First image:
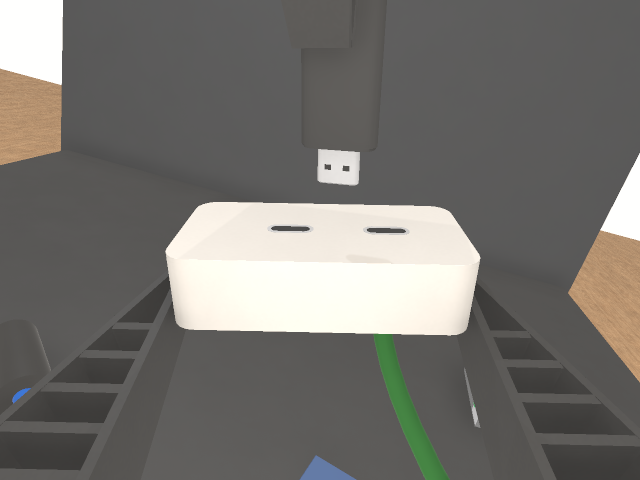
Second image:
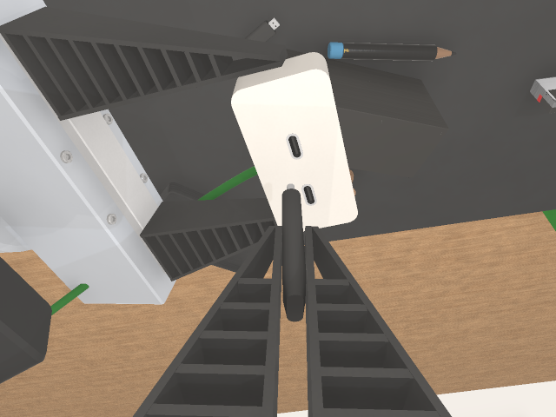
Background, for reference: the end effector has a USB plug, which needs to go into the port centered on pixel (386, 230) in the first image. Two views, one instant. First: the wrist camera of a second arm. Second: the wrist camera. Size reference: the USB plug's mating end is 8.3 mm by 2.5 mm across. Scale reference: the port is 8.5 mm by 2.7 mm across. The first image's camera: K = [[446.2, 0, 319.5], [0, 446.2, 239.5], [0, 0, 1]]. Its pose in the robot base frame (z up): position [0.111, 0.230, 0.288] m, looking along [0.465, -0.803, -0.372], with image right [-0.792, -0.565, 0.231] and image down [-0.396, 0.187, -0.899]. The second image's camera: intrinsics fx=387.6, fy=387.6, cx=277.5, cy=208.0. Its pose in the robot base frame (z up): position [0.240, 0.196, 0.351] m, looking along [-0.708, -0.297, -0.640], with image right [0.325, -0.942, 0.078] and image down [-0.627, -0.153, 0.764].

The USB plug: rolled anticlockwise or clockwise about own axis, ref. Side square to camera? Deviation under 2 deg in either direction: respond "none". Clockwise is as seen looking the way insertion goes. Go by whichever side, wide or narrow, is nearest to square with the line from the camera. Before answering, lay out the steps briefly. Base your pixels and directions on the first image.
Across its leading end, its midline runs from [318, 180] to [358, 184]
Square to the camera, that would run from [317, 182] to [358, 183]
So it's rolled about 13° clockwise
So: clockwise
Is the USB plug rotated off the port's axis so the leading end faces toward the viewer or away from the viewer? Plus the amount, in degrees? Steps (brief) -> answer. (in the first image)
Leading end at [337, 182]
20 mm back along its center line: [341, 75]
If it were straight, that would be at [341, 75]
The difference has a component of 0.3 px away from the viewer
At about 0.6 px/mm, that's 0.3 / 0.6 = 0.5 mm
Its back end leans asin(0.5 / 20) = 1° that way, so its leading end points toward the viewer
So: 1 deg toward
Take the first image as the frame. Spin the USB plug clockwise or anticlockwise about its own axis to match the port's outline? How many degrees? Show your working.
Across its leading end, its midline runs from [318, 180] to [358, 184]
Matched to the port, that would run from [317, 182] to [358, 183]
So it's rolled about 15° clockwise
So: 15 deg anticlockwise
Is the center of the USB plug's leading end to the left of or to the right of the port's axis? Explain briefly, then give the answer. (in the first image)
Leading end at [337, 182], port at [386, 230]
Gap along the axis ≈ 11.9 mm
Pushed straight in, it lands at [336, 237]
Its miss has a component of 49.7 px to the left
Scale that way ≈ 4.69 px/mm
Offset = 49.7 / 4.69 = 10.6 mm
So: left
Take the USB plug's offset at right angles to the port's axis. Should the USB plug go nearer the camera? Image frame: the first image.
No
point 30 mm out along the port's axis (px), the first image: [398, 85]
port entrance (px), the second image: [309, 195]
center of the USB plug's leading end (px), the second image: [290, 193]
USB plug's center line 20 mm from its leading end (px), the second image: [292, 234]
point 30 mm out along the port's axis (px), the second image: [312, 253]
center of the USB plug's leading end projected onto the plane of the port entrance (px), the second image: [290, 173]
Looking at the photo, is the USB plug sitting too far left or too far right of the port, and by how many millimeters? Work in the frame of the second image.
Too far left, 6.4 mm
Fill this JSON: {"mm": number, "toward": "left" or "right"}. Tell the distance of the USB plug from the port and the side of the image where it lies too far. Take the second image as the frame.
{"mm": 6.4, "toward": "left"}
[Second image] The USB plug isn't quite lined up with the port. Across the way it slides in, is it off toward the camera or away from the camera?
toward
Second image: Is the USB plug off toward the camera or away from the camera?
toward the camera
